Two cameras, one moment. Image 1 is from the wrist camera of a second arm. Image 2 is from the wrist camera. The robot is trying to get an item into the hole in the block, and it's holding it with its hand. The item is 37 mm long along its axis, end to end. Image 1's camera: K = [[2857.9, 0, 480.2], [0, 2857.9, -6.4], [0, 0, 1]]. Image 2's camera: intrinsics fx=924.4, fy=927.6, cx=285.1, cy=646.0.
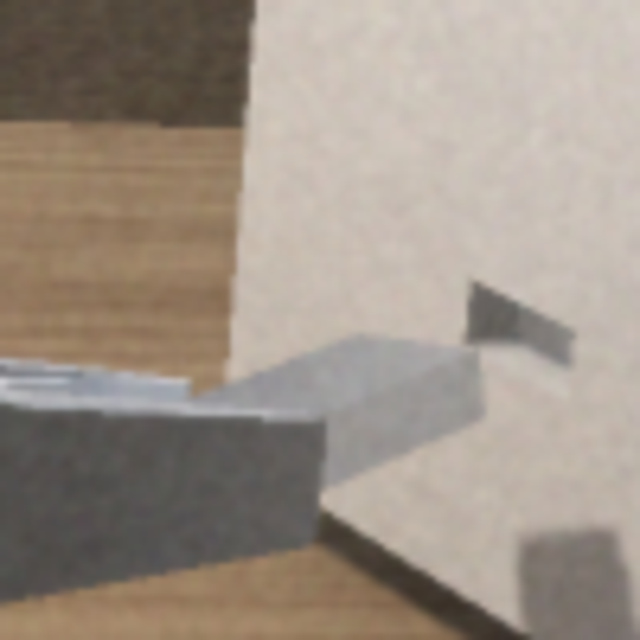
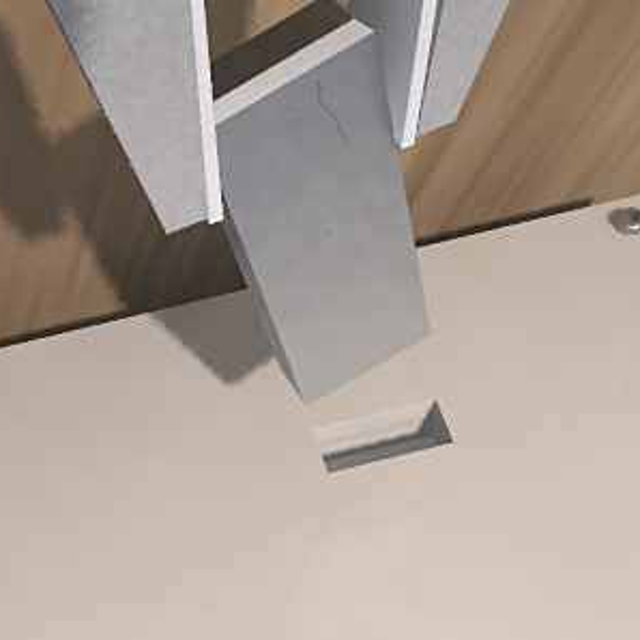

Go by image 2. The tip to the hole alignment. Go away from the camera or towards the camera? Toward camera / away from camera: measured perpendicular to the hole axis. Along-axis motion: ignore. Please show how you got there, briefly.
Image 2: tip at [356, 358], hole at [382, 435]
Image 1: tip at [427, 372], hole at [518, 338]
Let g be the gap along the axis, d the offset away from image 2's camera, and s the offset to the right in image 2
s ≈ -3.1 mm
In image 2 it looks 8.8 mm out along the axis: 0.64 g + 0.77 d + 0.02 s = 8.8
In image 1 it looks 1.2 mm across the axis (down is positive): 0.73 d - 0.69 s = 1.2
Solving: g = 15.4 mm, d = -1.3 mm
=> Away

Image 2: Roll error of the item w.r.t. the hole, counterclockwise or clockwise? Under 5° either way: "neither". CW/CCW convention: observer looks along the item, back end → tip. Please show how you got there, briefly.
Across its tip, its midline runs from [303, 388] to [409, 327]
Matched to the hole, that would run from [299, 380] to [414, 335]
So it's rolled about 12° counterclockwise
=> Counterclockwise

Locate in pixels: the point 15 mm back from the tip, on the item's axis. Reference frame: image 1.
[330, 413]

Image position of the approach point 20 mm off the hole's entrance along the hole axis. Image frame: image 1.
[372, 372]

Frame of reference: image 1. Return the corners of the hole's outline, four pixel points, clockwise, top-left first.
[470, 279], [575, 331], [567, 400], [464, 345]

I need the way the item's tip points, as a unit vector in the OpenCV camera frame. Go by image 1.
[0.63, -0.17, 0.76]

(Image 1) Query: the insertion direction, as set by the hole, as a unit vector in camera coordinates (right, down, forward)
[0.76, -0.10, 0.65]

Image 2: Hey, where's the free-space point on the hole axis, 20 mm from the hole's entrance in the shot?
[383, 319]

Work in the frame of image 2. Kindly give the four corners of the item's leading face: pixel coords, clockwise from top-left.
[294, 375], [399, 315], [419, 340], [312, 402]

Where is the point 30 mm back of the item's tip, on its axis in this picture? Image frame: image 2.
[287, 124]

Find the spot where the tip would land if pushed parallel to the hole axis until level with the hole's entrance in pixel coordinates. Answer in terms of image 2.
[358, 443]

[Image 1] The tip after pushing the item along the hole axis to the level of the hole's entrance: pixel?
[539, 345]

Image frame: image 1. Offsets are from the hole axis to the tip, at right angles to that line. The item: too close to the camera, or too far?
Too close

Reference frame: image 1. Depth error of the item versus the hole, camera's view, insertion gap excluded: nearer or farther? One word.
nearer

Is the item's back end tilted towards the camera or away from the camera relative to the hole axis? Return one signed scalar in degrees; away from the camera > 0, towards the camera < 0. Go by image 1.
-9

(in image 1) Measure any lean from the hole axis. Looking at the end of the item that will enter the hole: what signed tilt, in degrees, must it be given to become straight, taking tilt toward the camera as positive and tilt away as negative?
9°

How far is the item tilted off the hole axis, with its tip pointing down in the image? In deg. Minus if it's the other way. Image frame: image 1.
-6
